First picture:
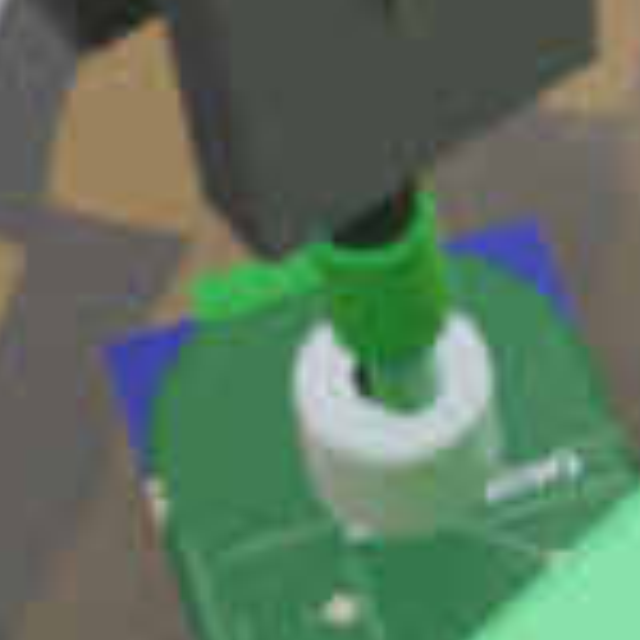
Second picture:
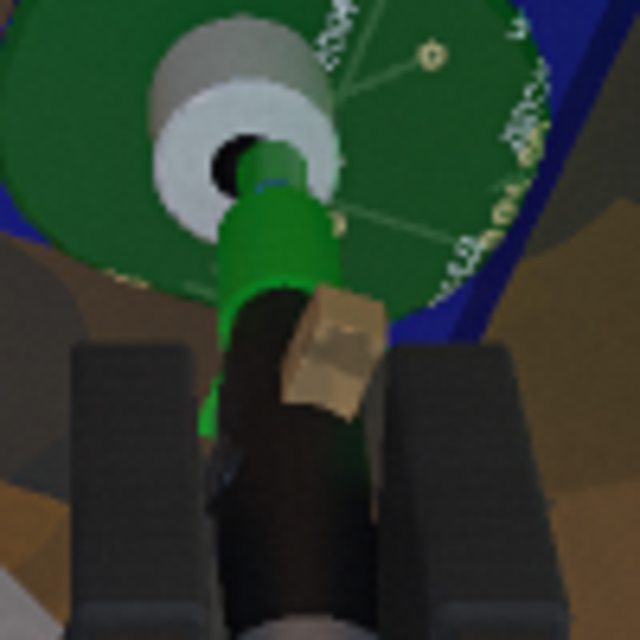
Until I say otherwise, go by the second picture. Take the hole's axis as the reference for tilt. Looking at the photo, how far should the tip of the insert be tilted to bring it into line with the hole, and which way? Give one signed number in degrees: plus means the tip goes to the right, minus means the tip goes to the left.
-2°
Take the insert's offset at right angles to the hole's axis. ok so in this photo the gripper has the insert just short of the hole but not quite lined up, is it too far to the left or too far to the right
too far to the right
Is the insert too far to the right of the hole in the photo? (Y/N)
Y
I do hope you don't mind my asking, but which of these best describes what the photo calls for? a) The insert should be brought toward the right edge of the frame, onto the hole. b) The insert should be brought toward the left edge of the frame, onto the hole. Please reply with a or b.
b
